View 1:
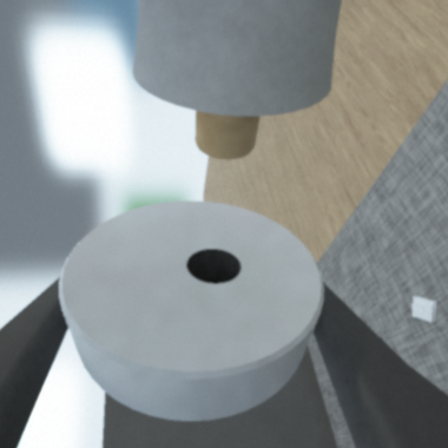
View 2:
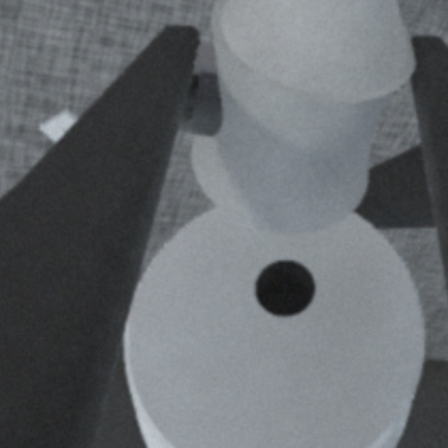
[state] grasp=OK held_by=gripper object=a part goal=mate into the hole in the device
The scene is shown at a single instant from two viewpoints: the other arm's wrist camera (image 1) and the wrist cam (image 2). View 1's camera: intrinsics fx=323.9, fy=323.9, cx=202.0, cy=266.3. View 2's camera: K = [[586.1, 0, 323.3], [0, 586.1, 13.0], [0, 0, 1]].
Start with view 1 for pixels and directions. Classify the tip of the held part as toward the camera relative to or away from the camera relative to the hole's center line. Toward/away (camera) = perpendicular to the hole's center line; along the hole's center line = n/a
away
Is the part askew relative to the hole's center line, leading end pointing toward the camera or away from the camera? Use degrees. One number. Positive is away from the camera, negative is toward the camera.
9.6
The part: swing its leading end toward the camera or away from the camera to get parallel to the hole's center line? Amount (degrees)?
toward, 9.6 degrees
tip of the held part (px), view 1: [224, 144]
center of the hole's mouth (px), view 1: [213, 265]
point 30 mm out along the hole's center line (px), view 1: [223, 130]
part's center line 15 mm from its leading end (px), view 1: [233, 51]
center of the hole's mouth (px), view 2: [285, 287]
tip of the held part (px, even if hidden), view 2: [269, 201]
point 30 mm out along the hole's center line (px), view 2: [288, 192]
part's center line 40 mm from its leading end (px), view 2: [316, 28]
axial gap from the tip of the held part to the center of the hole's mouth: 26.6 mm
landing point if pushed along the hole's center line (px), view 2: [269, 284]
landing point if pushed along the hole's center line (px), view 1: [215, 256]
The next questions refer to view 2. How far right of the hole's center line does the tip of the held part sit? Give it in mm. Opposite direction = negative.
-3.3
